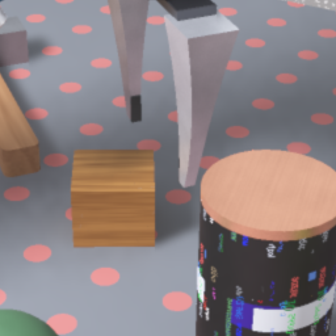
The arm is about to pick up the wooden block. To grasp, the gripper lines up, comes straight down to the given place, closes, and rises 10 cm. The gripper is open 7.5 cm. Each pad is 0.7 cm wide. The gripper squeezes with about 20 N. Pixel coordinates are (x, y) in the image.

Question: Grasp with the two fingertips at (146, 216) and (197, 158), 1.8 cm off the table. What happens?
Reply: A finger hits the wooden block on the way in.
